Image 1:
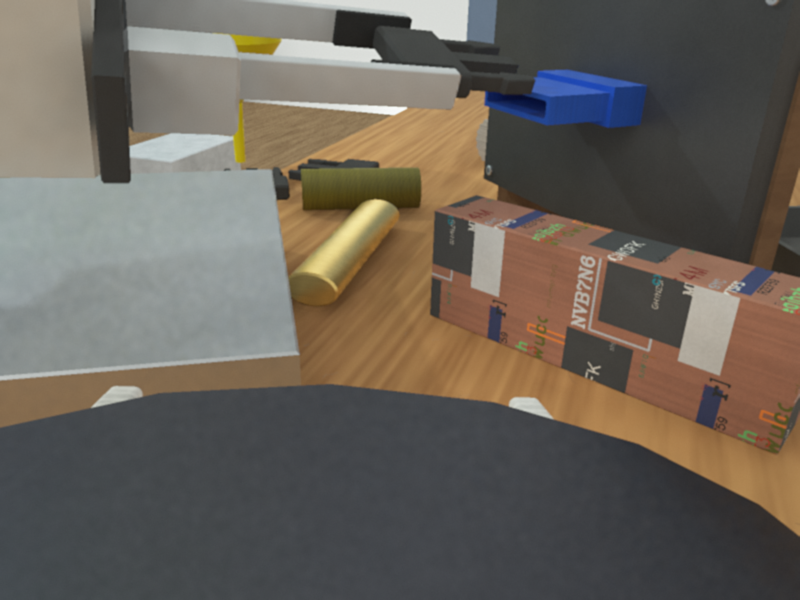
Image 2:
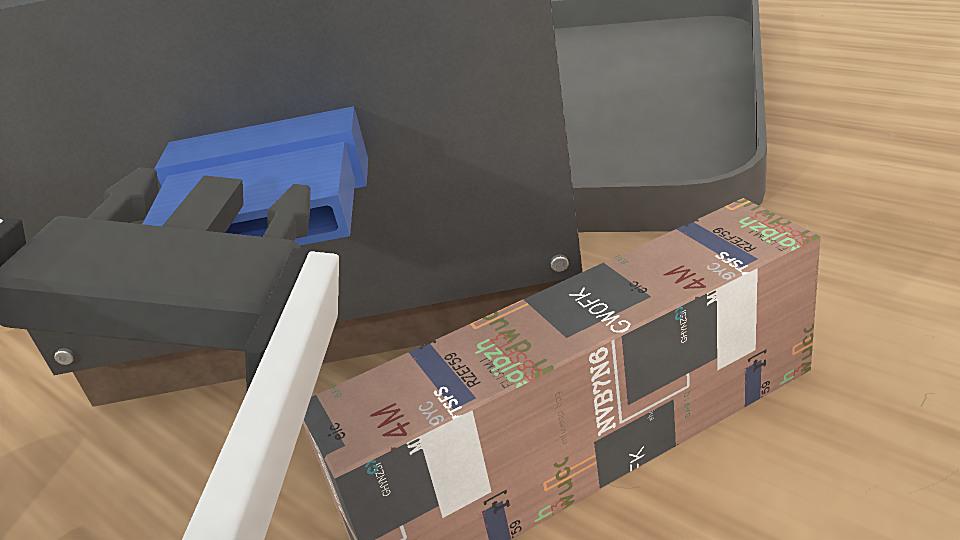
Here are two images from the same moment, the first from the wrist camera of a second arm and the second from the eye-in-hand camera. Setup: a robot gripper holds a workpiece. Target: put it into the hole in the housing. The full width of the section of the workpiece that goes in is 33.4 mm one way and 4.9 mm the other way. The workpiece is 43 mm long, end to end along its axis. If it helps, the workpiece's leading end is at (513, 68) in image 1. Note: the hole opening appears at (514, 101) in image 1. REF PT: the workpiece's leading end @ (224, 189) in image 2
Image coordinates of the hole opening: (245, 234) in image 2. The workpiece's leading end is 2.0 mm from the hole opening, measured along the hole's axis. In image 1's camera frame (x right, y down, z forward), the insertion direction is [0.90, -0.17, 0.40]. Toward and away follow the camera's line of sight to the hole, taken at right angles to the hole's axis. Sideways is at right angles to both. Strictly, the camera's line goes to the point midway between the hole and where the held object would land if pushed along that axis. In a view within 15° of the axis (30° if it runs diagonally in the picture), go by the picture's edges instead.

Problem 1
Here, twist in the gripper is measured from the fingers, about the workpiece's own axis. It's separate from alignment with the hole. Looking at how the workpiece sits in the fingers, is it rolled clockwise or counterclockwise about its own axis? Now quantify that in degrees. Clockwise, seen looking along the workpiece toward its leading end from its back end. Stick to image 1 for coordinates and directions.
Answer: 0°
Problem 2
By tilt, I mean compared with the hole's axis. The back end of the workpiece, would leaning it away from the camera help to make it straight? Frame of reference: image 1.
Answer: No
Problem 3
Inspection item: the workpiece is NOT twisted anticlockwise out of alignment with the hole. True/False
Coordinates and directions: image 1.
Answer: True
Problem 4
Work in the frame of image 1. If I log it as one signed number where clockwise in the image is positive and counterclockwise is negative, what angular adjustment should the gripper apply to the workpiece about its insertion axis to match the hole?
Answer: -16°
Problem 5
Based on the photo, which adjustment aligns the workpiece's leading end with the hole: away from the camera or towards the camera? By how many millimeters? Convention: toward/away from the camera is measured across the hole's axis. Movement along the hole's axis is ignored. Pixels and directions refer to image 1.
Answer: away, 1.9 mm
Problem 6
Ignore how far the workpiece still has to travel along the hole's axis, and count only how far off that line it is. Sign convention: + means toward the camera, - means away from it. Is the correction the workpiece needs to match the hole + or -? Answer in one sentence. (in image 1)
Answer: The correction is -.
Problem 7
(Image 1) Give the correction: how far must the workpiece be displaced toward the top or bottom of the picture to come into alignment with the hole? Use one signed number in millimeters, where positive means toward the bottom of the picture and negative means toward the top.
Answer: +10.5 mm
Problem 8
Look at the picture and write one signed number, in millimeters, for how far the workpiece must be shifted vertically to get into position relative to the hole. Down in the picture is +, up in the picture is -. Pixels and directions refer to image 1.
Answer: +10.5 mm
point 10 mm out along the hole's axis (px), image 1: (489, 102)
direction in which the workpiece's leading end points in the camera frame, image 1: [0.93, -0.05, 0.35]
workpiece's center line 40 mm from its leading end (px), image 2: (136, 308)
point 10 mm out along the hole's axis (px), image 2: (236, 263)
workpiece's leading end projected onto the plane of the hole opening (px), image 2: (226, 183)
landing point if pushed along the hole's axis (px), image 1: (518, 68)
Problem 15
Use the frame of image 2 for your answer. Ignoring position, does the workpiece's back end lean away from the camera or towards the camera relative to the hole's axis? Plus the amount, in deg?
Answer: towards, 1°
